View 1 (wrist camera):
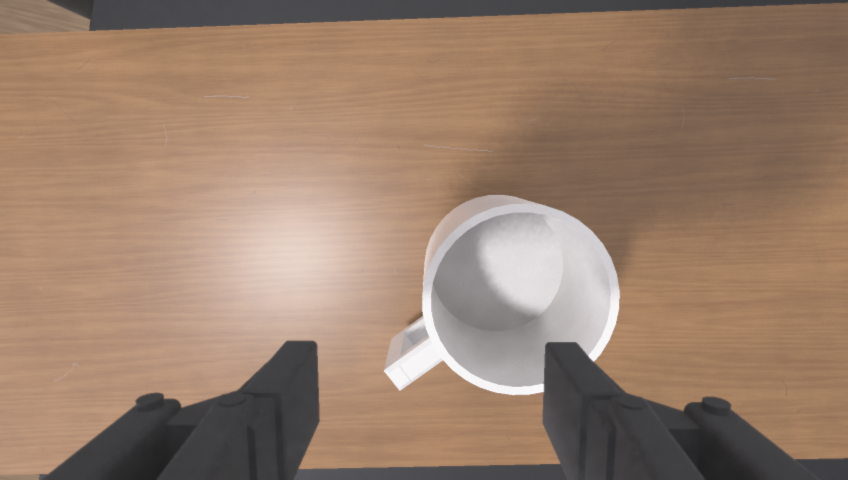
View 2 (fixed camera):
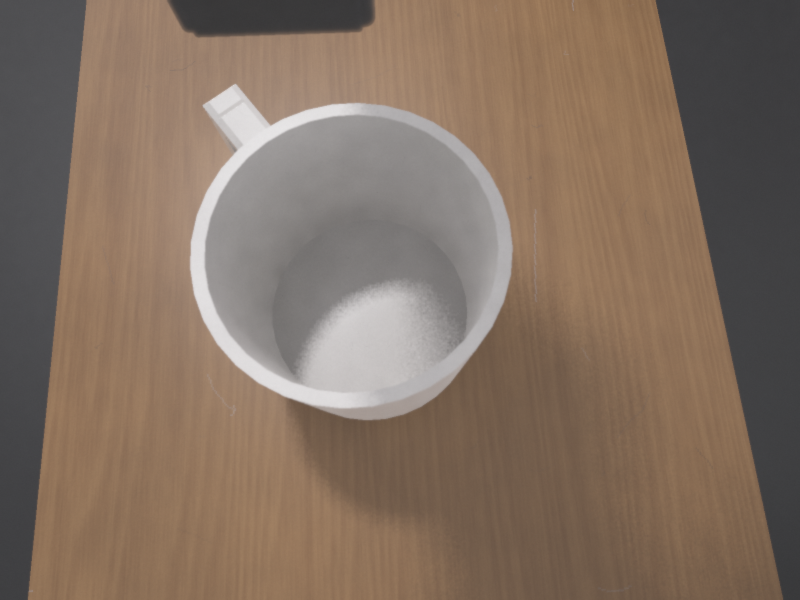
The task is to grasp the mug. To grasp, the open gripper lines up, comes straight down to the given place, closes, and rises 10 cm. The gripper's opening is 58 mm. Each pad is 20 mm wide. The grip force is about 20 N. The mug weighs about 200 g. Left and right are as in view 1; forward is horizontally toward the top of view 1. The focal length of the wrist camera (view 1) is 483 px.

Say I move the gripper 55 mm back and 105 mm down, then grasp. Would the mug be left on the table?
Yes

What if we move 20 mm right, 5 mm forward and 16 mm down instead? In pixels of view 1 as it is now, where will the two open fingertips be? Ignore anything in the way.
(400, 343) and (600, 344)

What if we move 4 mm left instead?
(301, 382) and (525, 383)

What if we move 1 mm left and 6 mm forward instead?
(313, 359) and (539, 361)

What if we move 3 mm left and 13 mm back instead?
(307, 430) and (528, 431)

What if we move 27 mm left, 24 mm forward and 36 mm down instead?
(259, 264) and (437, 264)

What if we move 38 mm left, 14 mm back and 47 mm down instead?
(245, 361) and (405, 362)

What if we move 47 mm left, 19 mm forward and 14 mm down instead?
(163, 296) and (366, 297)
